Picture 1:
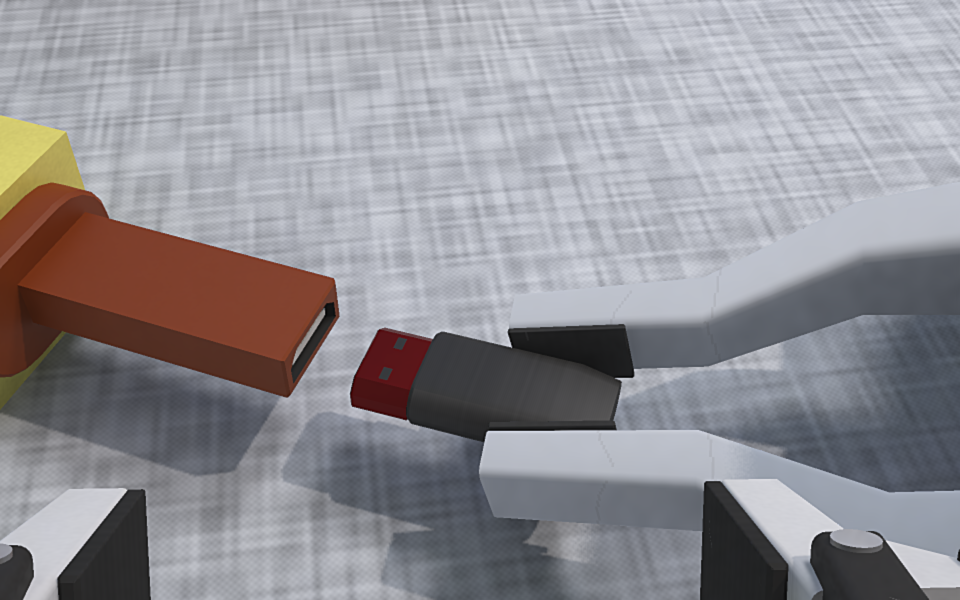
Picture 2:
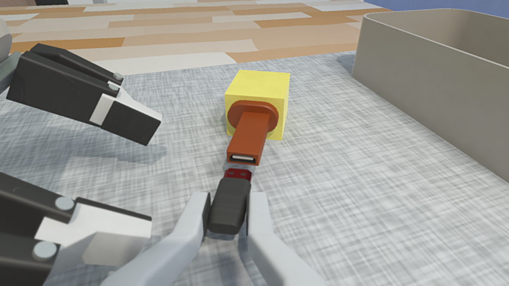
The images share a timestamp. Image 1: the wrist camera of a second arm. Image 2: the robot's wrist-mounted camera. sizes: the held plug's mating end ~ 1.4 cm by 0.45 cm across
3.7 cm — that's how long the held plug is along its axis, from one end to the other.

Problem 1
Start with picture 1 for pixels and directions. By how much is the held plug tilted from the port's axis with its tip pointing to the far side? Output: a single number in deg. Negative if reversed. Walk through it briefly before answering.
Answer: If it were straight, the held plug would be seen about 72° from end-on
It's seen about 73° from end-on
Its tail end leans 73 - 72 = 1° to the far side, so its tip points to the near side
Answer: -1
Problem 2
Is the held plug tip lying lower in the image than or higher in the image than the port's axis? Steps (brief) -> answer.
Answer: Tip at [366, 361], port at [313, 337]
Gap along the axis ≈ 8.6 mm
Pushed straight in, it lands at [314, 347]
Its miss has a component of 8.7 px toward the bottom of the picture
Scale that way ≈ 6.66 px/mm
Offset = 8.7 / 6.66 = 1.3 mm
Answer: lower
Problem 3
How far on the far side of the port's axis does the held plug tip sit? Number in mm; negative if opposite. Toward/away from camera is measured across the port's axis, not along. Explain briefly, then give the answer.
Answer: Picture 1: tip at [366, 361], port at [313, 337]
Picture 2: tip at [238, 171], port at [242, 158]
Let g be the gap along the axis, d the offset away from picture 1's camera, and s the offset downward in picture 1
s ≈ 1.3 mm
In picture 1 it looks 8.6 mm out along the axis: 0.93 g + 0.36 d = 8.6
In picture 2 it looks 0.5 mm across the axis (right is positive): 0.82 d - 0.58 s = 0.5
Solving: g = 8.7 mm, d = 1.5 mm
Answer: 1.5
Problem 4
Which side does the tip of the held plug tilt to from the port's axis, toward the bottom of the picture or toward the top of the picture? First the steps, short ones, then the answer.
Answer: Tip at [366, 361]
30 mm back along its center line: [561, 409]
If it were straight, that would be at [559, 416]
The difference has a component of 7.1 px toward the top of the picture
At about 7.0 px/mm, that's 7.1 / 7.0 = 1.0 mm
Its tail end leans asin(1.0 / 30) = 2° that way, so its tip points toward the bottom of the picture
Answer: down
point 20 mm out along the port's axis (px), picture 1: [437, 372]
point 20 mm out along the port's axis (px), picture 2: [233, 183]
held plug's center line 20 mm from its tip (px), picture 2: [231, 199]
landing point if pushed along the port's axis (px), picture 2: [242, 161]
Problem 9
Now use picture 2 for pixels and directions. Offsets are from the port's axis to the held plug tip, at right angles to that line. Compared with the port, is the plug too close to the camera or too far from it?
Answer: Too far
